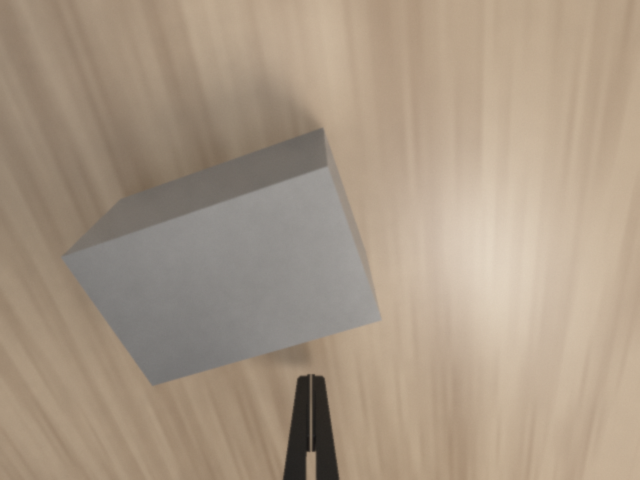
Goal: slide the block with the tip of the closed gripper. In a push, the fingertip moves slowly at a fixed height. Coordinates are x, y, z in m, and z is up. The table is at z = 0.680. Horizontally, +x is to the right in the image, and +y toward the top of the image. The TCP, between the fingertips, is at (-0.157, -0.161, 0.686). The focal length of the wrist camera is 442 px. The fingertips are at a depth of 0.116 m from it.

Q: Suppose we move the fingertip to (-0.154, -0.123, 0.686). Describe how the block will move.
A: It slides, and turns counterclockwise by about 15° (seen from above).

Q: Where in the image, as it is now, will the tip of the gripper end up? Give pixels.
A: (321, 258)

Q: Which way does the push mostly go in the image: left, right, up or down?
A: up

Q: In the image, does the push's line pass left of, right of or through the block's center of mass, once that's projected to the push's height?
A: Right of it
